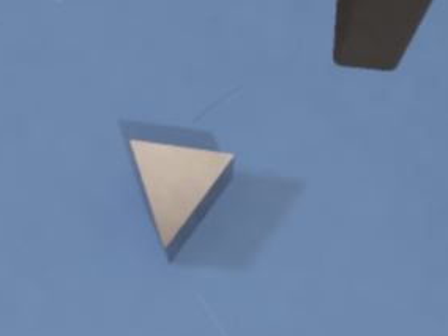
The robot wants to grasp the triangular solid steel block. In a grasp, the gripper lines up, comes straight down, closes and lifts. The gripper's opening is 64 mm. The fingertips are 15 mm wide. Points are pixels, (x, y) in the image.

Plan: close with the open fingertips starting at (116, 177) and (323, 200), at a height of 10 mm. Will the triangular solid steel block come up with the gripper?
Yes
